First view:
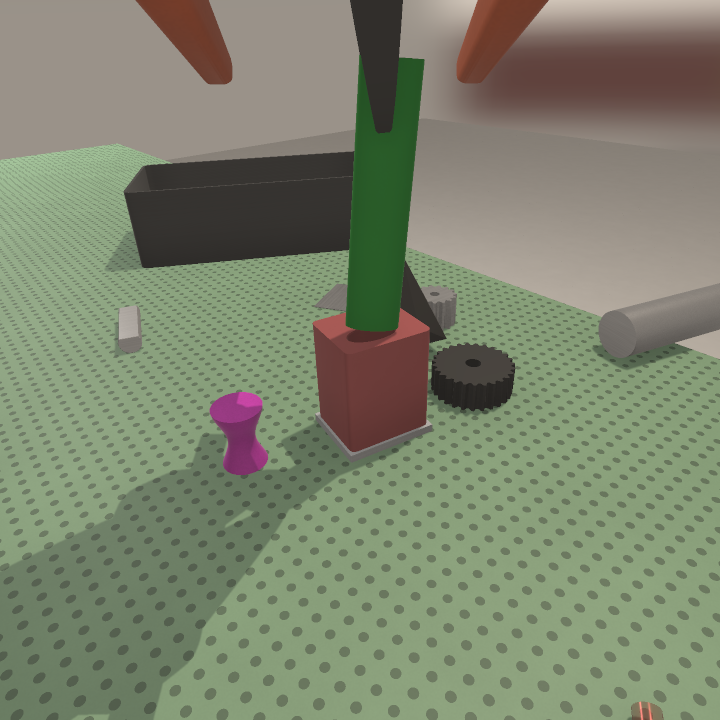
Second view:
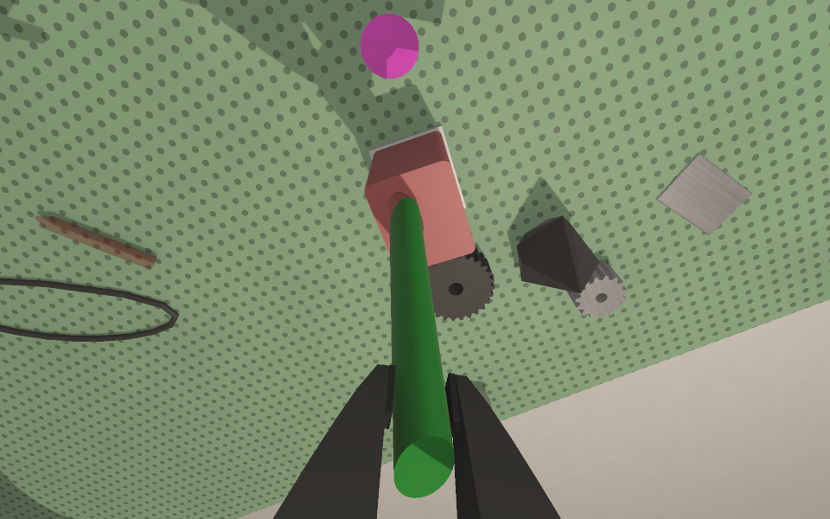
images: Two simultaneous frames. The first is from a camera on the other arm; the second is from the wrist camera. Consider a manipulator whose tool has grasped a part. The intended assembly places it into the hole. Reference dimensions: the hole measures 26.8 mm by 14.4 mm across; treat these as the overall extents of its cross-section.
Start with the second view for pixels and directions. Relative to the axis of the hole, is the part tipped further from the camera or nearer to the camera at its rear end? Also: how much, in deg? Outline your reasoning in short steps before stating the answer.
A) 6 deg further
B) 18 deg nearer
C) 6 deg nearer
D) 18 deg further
If it were straight, the part would be seen about 24° from end-on
It's seen about 30° from end-on
Its rear end leans 30 - 24 = 6° further from the camera, so its tip points nearer to the camera
So: A
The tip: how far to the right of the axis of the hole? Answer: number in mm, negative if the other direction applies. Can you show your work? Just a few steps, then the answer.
Tip at (404,223), hole at (405,219)
Gap along the axis ≈ 4.1 mm
Pushed straight in, it lands at (404,219)
Its miss has a component of 0.3 px to the left
Scale that way ≈ 2.15 px/mm
Offset = 0.3 / 2.15 = 0.1 mm
So: -0.1
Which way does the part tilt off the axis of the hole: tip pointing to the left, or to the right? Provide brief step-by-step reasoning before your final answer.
Tip at (404,223)
50 mm back along its center line: (410,291)
If it were straight, that would be at (403,280)
The difference has a component of 6.6 px to the right
At about 2.78 px/mm, that's 6.6 / 2.78 = 2.4 mm
Its rear end leans asin(2.4 / 50) = 3° that way, so its tip points to the left
So: Left
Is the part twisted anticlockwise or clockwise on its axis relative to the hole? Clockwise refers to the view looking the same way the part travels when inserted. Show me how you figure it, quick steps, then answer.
Across its tip, its midline runs from (390,221) to (419,224)
Matched to the hole, that would run from (390,227) to (419,218)
So it's rolled about 28° clockwise
So: Clockwise
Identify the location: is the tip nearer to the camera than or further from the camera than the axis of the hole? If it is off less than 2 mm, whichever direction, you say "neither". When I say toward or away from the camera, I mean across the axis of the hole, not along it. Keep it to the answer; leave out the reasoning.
neither
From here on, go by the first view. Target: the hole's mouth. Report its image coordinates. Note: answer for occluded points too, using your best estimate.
(372,332)
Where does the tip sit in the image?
(371,325)
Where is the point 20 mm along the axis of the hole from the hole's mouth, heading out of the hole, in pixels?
(371,295)
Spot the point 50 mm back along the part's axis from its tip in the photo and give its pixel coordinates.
(379,224)
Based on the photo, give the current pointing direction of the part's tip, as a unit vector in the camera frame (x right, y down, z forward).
[-0.06, 0.89, 0.46]
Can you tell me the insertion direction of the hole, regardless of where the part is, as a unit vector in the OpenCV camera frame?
[0.03, 0.86, 0.51]
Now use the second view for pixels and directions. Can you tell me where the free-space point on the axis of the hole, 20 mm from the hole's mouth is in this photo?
(404,238)
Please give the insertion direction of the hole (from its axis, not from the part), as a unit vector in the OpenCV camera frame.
[-0.01, -0.48, 0.88]
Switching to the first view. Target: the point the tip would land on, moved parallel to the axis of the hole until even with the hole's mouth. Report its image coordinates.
(372,332)
